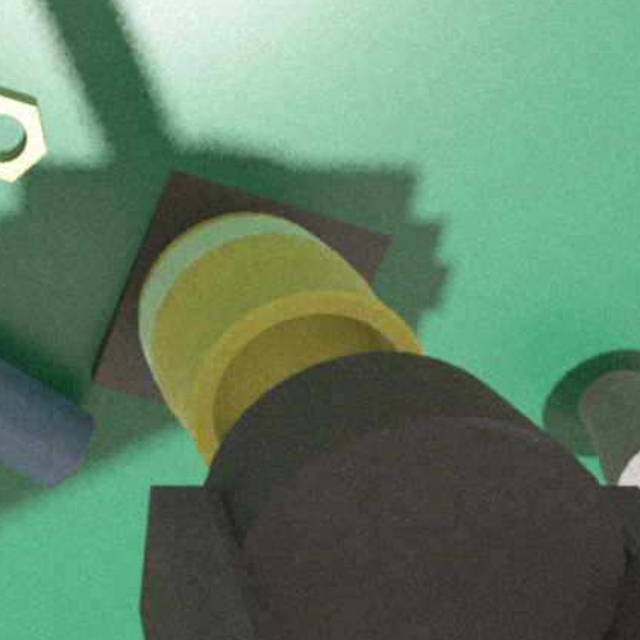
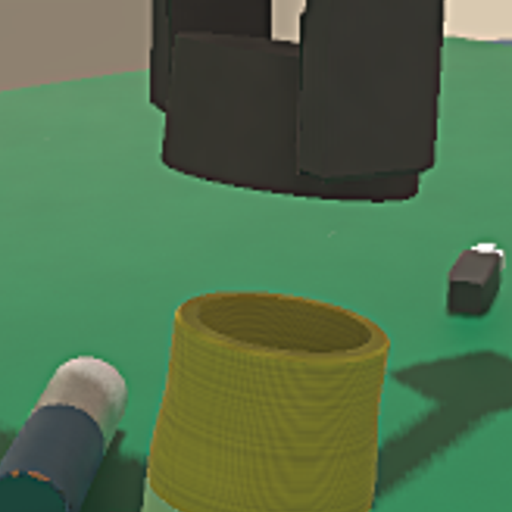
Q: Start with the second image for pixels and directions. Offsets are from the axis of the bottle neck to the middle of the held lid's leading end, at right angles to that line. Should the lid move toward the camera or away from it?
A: away
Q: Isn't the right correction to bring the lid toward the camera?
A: No
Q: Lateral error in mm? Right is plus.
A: -3 mm
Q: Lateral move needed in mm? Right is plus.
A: 3 mm
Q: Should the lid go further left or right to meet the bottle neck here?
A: right
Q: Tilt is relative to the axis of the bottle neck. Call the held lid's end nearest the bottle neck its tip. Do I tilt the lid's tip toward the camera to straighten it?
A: No.
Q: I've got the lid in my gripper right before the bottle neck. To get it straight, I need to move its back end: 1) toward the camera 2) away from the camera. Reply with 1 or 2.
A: 1
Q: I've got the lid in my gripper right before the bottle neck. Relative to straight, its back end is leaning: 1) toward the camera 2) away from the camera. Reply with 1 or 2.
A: 2
